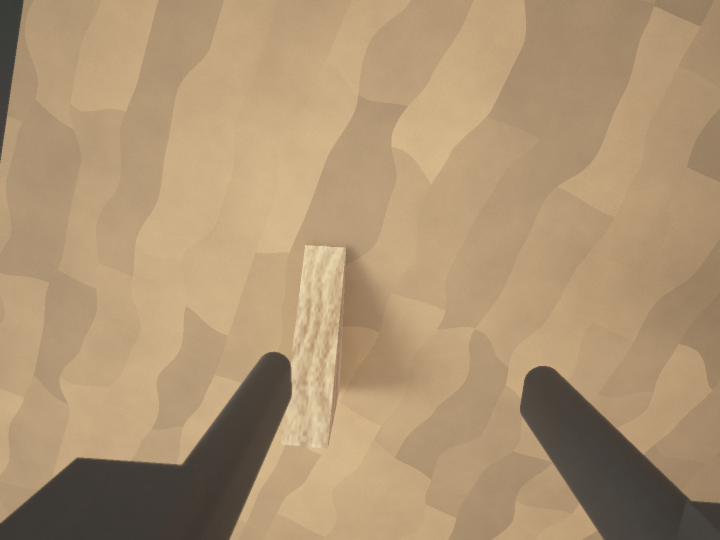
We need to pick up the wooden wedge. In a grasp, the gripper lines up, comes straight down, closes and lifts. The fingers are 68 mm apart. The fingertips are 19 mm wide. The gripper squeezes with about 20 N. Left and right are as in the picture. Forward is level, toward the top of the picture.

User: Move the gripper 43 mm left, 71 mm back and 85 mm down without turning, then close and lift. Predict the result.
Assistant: It's held firmly, and lifts cleanly.

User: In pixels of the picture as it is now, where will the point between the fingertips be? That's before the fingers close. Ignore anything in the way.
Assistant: [320, 406]
